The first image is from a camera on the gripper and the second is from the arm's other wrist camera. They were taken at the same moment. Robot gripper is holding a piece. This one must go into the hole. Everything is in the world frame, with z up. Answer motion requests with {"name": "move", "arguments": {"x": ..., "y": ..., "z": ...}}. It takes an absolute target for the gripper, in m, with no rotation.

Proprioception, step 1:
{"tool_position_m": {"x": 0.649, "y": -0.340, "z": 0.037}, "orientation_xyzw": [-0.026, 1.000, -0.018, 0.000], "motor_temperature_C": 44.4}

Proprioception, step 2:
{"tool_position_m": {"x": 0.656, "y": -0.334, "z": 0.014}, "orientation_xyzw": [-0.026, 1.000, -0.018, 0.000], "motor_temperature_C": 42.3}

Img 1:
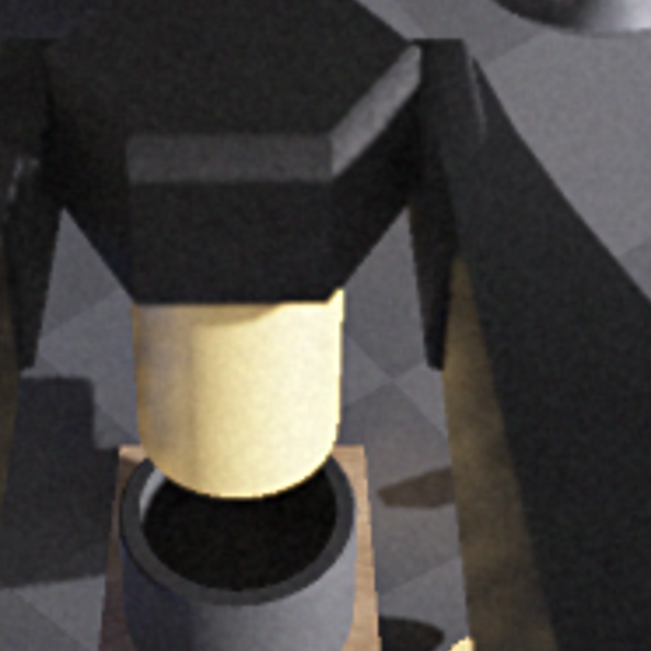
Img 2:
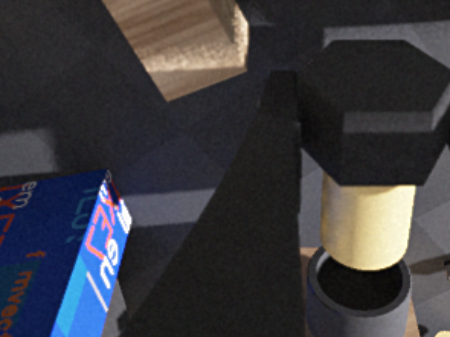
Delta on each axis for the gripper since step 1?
{"x": 0.007, "y": 0.006, "z": -0.023}
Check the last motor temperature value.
42.3 C
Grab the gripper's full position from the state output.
{"x": 0.656, "y": -0.334, "z": 0.014}
